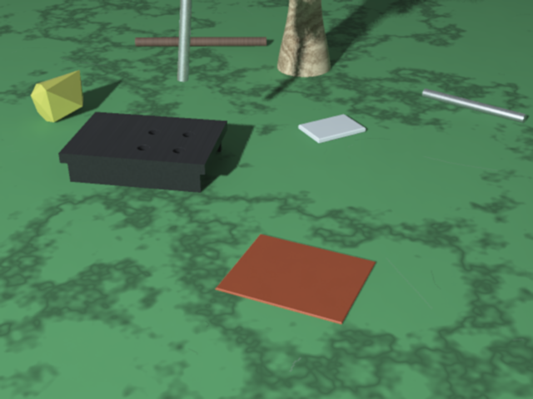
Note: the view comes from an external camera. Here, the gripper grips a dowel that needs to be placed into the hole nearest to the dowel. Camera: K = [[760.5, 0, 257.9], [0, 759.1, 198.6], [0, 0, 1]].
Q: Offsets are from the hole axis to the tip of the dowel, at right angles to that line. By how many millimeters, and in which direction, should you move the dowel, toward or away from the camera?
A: 3.3 mm away from the camera
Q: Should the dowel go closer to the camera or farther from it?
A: Farther
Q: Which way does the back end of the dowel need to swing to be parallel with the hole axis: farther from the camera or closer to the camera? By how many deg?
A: 2 degrees closer
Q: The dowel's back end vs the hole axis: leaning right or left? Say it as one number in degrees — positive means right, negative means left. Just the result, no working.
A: 6
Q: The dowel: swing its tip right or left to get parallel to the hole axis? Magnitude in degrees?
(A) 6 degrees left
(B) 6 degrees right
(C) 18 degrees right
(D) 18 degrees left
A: B
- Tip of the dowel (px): x=182, y=79
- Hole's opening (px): x=188, y=134
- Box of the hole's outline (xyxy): [182, 131, 194, 137]
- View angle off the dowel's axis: 71 degrees
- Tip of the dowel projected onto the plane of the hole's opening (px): x=186, y=137
